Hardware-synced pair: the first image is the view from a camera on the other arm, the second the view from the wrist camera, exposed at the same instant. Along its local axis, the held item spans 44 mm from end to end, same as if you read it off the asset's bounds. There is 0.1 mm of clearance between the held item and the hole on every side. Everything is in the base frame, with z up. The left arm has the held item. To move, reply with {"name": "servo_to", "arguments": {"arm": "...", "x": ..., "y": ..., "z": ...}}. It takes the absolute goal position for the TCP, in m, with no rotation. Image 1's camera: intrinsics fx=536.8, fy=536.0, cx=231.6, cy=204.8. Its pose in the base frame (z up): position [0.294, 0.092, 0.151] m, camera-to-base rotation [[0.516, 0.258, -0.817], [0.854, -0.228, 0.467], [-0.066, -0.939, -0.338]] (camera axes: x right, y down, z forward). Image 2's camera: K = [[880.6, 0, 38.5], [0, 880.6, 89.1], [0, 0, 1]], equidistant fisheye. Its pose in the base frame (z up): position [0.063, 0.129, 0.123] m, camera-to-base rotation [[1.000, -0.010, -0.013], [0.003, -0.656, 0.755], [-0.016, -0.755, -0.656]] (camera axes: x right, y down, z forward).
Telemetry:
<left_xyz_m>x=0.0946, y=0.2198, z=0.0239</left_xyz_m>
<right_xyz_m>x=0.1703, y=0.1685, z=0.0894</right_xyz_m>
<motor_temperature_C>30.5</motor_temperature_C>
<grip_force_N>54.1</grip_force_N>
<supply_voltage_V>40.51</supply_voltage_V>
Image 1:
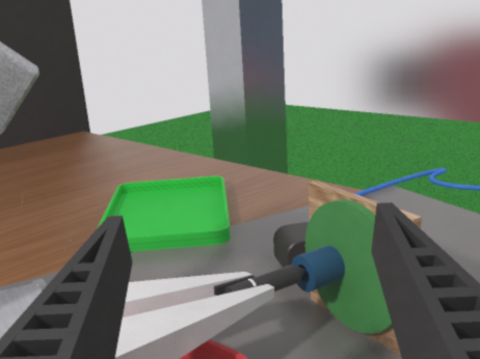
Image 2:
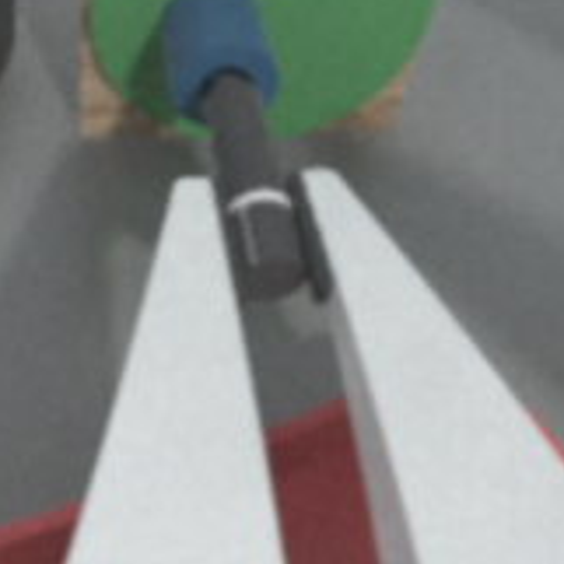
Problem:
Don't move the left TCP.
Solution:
{"name": "servo_to", "arguments": {"arm": "left", "x": 0.0946, "y": 0.2198, "z": 0.0239}}
